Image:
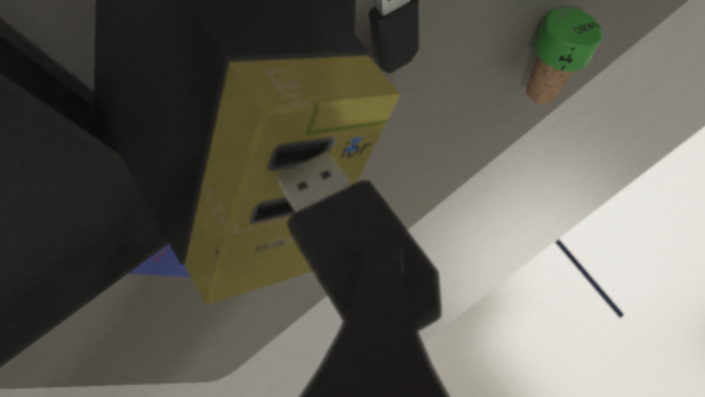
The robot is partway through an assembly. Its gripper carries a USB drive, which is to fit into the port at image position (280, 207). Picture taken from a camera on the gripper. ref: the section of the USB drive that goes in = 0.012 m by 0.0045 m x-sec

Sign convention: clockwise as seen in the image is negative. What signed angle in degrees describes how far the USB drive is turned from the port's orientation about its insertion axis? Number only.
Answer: 26
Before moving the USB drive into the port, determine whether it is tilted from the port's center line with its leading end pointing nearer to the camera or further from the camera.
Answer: further
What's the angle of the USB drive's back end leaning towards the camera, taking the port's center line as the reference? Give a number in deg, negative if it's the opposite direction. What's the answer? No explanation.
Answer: +9
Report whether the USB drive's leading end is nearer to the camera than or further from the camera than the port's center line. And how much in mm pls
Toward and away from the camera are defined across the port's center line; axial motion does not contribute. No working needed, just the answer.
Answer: nearer, 11.8 mm
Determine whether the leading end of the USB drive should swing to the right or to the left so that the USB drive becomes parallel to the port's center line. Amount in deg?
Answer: left, 1 degree
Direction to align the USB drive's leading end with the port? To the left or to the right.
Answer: left
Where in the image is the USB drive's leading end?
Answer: (303, 169)
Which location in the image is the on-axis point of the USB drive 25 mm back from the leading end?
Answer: (361, 254)
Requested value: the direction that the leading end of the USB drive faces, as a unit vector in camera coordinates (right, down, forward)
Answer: [-0.50, -0.72, 0.48]
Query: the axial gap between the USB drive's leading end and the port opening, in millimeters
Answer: 2.4 mm
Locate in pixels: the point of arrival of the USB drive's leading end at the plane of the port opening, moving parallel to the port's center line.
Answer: (298, 161)
